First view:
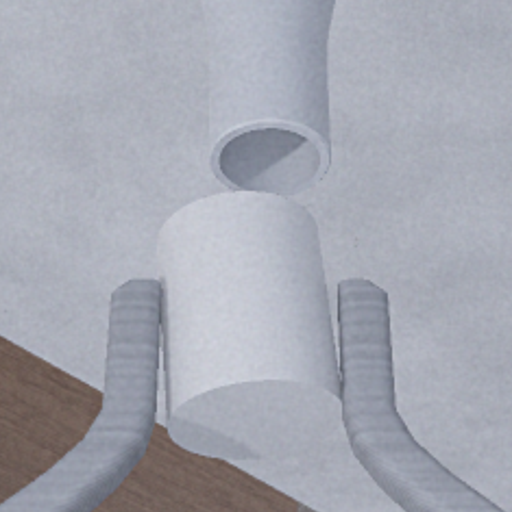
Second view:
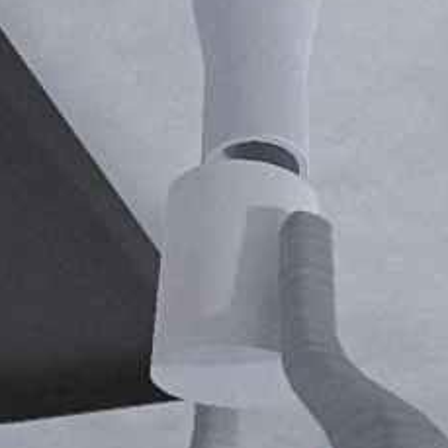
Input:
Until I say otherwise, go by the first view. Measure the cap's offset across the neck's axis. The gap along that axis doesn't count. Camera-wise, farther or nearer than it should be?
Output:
Farther
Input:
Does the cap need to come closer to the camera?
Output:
Yes.
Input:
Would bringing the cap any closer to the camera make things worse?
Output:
No
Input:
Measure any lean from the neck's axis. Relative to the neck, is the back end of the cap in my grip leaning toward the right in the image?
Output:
Yes
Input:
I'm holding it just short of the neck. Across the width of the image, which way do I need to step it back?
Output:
To the right.
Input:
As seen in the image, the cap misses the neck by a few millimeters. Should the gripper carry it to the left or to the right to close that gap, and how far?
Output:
To the right, 4 mm
